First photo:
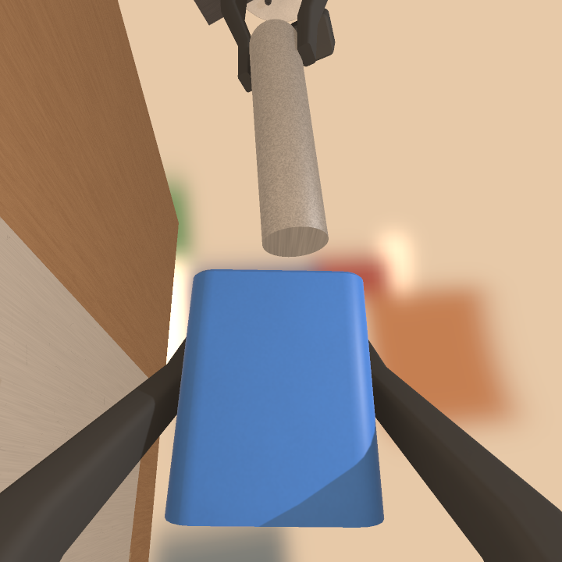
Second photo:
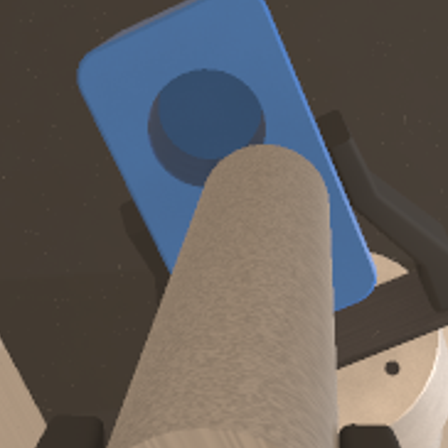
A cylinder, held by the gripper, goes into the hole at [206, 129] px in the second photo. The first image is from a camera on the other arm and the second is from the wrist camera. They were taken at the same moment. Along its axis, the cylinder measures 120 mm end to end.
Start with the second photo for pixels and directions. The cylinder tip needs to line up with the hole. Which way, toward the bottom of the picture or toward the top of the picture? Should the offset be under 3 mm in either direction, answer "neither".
Up
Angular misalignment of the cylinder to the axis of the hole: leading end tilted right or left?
Right
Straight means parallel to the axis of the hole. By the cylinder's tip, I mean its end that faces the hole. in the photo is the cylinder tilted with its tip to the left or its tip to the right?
right
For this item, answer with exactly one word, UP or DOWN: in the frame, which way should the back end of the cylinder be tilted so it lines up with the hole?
UP
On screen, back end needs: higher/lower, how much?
Higher, 3°
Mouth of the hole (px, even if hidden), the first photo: [276, 319]
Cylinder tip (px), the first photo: [295, 243]
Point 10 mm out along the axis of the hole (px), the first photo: [277, 298]
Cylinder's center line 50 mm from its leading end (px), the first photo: [285, 148]
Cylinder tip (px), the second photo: [264, 207]
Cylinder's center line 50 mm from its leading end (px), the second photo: [251, 294]
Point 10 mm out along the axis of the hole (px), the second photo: [205, 136]
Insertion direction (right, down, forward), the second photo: [0.01, -0.35, 0.94]
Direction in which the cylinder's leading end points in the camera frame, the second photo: [0.08, -0.40, 0.91]
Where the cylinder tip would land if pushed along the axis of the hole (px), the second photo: [261, 178]
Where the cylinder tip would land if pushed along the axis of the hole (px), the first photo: [295, 309]
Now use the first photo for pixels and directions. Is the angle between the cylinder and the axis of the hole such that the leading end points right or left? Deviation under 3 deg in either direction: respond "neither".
Right
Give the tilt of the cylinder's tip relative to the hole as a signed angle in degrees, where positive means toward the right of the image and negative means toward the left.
+5°
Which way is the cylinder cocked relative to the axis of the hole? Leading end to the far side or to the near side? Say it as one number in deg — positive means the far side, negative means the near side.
1
